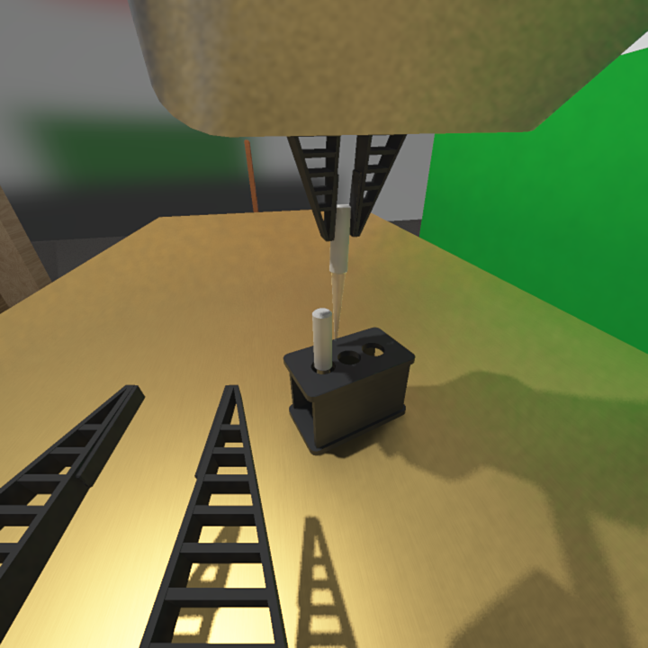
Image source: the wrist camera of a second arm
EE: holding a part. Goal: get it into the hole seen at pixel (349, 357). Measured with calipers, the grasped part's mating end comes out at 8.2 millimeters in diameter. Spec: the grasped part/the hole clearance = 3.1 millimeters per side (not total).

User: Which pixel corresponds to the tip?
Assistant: [335, 340]

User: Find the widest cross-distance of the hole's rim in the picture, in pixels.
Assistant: 24 px

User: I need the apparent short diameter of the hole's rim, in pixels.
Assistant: 14 px

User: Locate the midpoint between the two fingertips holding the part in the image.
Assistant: [340, 236]

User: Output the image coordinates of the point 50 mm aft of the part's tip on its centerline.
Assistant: [338, 262]

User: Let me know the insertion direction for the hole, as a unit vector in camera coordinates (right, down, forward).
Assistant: [0.02, 0.86, 0.51]

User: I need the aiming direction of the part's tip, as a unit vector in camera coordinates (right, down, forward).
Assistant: [-0.02, 0.91, 0.42]

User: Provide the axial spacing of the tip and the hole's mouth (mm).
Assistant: 4 mm

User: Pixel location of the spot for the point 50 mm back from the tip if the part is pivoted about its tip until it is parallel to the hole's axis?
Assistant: [336, 264]

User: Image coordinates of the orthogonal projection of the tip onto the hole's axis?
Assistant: [349, 351]

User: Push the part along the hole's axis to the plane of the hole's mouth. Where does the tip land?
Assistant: [335, 345]

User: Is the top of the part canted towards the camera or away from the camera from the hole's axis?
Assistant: away

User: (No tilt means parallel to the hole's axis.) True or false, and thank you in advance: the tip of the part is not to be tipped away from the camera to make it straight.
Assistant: False

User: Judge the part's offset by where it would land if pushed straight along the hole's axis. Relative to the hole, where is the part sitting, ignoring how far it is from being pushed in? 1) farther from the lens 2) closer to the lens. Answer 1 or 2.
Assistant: 1

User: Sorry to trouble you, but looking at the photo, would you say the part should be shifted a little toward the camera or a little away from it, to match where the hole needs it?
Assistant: toward

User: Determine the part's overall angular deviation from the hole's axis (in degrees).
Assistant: 6°
